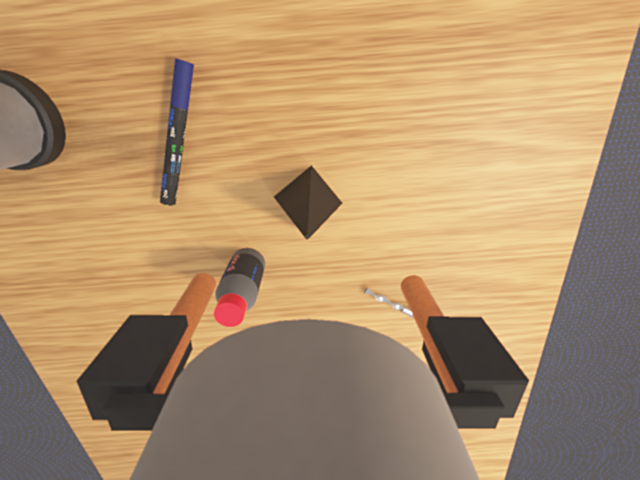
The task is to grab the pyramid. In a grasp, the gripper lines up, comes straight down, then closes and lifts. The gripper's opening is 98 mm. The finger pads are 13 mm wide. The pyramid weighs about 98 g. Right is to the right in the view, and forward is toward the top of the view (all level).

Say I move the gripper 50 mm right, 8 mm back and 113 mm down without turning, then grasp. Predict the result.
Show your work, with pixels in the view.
Open fingertips: [311, 218] and [423, 220]
Their height above the table: 82 mm
Way in: a finger hits the pyramid at [307, 231].
Answer: A finger hits the pyramid on the way in.

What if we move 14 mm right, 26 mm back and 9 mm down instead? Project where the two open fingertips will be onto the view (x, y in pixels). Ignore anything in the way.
[250, 311] and [414, 312]

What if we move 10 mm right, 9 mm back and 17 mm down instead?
[243, 278] and [407, 280]

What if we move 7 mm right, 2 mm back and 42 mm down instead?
[246, 249] and [394, 251]

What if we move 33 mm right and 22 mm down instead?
[282, 261] and [444, 263]
